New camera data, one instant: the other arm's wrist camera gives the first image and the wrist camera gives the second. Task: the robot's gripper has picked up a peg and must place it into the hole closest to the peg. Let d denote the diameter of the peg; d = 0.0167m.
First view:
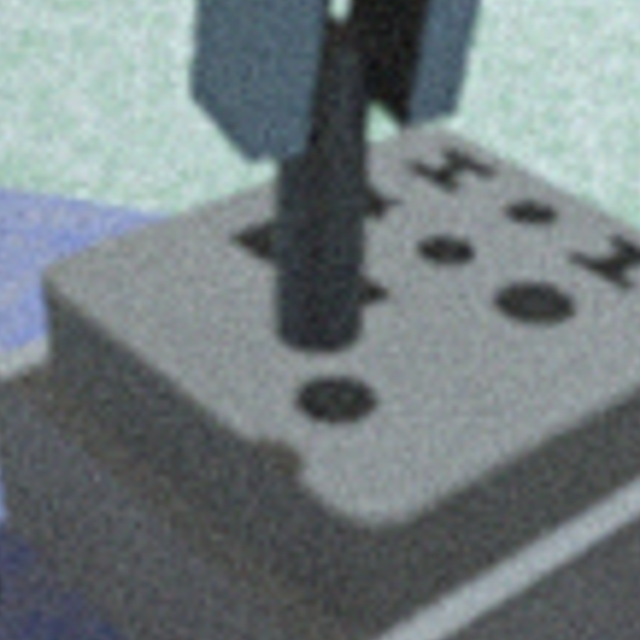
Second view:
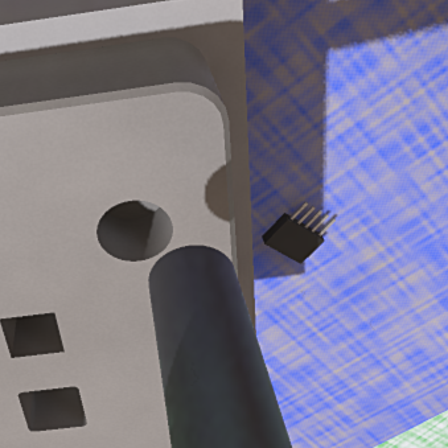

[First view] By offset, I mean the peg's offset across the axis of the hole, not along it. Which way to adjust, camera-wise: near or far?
Far.
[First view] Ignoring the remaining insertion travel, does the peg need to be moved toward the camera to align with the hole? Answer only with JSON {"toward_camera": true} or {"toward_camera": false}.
{"toward_camera": false}
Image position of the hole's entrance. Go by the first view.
x=335, y=399
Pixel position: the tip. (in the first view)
x=318, y=330
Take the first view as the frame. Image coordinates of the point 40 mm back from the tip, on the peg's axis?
x=321, y=134
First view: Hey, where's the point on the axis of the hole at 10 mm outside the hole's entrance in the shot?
x=337, y=359
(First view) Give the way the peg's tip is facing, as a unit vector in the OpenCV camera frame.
[-0.03, 0.77, 0.64]
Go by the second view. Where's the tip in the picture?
x=191, y=279
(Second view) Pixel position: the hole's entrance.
x=134, y=231
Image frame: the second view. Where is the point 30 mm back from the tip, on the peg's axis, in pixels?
x=223, y=417
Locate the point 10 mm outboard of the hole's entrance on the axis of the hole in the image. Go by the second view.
x=137, y=260
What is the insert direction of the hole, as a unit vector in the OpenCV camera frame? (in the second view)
[-0.02, -0.48, 0.87]
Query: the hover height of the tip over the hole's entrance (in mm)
24 mm
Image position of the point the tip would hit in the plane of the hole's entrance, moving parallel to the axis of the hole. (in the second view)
x=176, y=205
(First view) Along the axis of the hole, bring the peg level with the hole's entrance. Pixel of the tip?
x=315, y=432
